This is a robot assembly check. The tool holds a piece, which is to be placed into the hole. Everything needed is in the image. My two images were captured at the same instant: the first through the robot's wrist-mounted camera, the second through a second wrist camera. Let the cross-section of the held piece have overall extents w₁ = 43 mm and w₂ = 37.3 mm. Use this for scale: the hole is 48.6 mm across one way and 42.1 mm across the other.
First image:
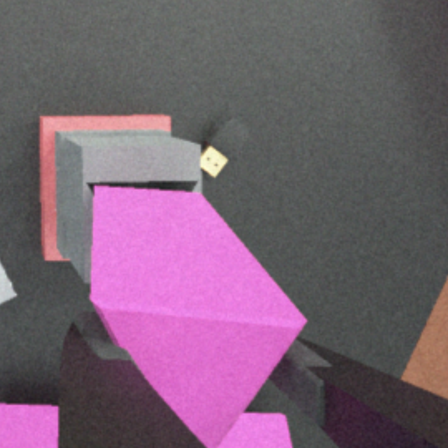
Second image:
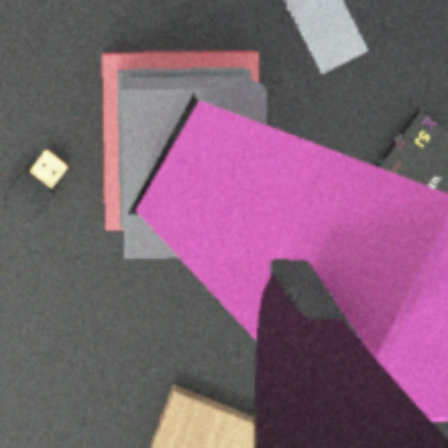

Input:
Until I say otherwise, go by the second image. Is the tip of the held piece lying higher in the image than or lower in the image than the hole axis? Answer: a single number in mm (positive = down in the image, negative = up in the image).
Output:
-1.0
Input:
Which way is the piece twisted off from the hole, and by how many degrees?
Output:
Clockwise, 3°
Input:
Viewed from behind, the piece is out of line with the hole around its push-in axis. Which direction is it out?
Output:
Clockwise
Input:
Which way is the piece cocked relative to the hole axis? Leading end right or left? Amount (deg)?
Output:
12° left
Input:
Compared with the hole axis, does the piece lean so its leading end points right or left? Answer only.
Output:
Left
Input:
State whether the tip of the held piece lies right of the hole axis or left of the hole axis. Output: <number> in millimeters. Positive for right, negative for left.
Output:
+0.1
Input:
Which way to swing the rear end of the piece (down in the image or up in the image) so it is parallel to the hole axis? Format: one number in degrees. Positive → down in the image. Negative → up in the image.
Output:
0
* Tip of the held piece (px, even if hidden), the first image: (145, 218)
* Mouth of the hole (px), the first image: (142, 213)
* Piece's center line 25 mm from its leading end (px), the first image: (149, 231)
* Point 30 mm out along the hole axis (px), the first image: (164, 229)
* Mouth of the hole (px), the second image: (195, 172)
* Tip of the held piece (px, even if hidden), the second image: (196, 172)
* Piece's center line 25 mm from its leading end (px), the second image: (220, 187)
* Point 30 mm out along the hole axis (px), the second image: (203, 192)
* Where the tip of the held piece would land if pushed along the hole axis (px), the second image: (195, 170)
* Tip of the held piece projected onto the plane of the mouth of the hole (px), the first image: (142, 216)
